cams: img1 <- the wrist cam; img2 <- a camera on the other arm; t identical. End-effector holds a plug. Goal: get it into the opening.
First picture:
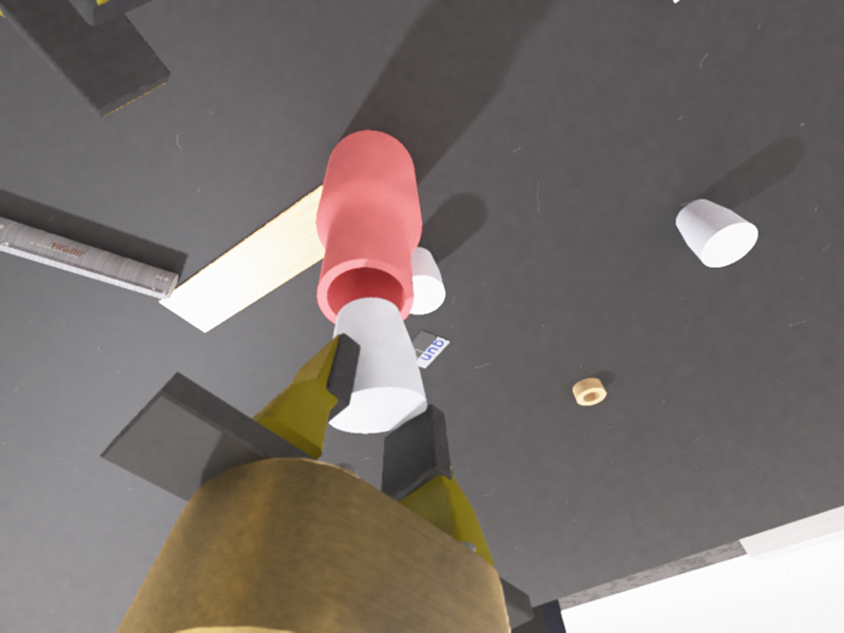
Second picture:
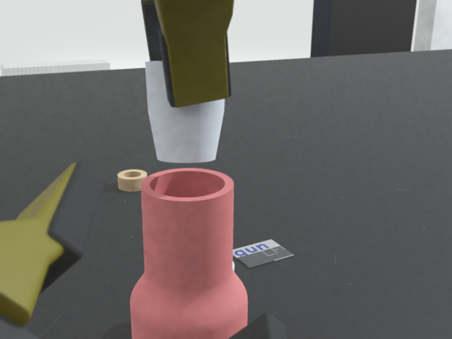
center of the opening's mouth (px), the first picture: (366, 298)
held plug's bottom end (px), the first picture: (368, 318)
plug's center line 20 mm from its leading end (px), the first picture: (373, 364)
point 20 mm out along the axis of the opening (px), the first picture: (365, 336)
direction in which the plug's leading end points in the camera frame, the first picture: [-0.16, -0.78, 0.61]
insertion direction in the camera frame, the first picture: [-0.07, -0.68, 0.73]
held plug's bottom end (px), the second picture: (186, 158)
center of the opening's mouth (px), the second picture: (187, 183)
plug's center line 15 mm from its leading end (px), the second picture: (186, 120)
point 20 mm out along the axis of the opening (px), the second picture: (186, 135)
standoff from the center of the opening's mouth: 9.9 mm
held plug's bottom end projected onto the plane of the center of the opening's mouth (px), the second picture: (186, 182)
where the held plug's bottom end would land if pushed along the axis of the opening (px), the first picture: (369, 300)
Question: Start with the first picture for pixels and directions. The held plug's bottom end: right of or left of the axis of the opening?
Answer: right
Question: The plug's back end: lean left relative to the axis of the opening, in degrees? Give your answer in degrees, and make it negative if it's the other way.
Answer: -5.8
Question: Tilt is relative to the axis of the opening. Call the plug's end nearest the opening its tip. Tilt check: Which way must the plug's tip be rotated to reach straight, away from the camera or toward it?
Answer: The tip must be rotated 8.5° away from the camera.
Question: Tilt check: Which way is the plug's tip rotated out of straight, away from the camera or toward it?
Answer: The tip is rotated 8.5° toward the camera.
